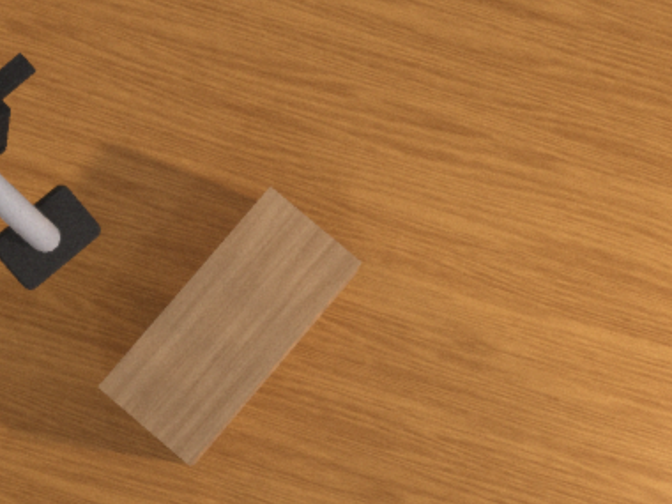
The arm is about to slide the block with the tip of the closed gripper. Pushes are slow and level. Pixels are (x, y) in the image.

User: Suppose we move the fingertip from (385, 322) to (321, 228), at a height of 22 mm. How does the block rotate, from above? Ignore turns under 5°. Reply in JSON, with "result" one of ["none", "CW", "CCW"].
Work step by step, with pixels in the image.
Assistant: In the image, it goes mostly up.
The center of mass is at (231, 329).
The push's line passes right of the center of mass.
Pushing up, right of the center of mass, turns it counterclockwise.
Answer: {"result": "CCW"}
